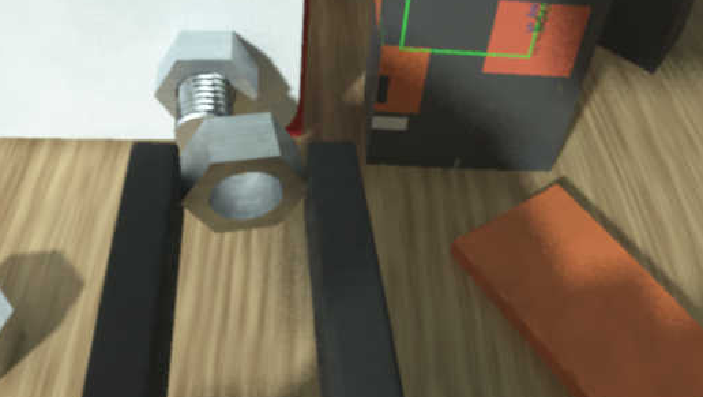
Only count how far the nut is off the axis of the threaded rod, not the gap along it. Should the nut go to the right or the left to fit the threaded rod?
It should go to the left.

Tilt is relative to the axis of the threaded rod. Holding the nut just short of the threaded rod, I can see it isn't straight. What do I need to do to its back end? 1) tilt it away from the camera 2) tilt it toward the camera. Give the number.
2

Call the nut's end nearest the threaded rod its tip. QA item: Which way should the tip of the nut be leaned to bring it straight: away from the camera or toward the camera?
The tip should be leaned 2° away from the camera.

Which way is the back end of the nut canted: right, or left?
It's canted right.

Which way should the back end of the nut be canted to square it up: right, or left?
It should be canted left.

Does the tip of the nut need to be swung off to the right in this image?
Yes.

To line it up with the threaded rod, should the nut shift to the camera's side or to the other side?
the other side

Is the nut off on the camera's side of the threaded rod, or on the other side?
the camera's side
